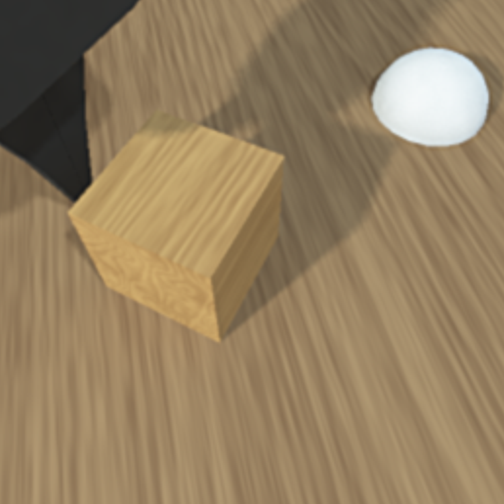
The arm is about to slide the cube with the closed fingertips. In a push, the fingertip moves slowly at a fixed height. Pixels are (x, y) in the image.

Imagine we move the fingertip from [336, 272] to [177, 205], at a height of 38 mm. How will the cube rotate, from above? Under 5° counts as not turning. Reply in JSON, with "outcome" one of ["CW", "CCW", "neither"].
{"outcome": "neither"}

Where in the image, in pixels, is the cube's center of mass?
[188, 226]

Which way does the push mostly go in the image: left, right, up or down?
left
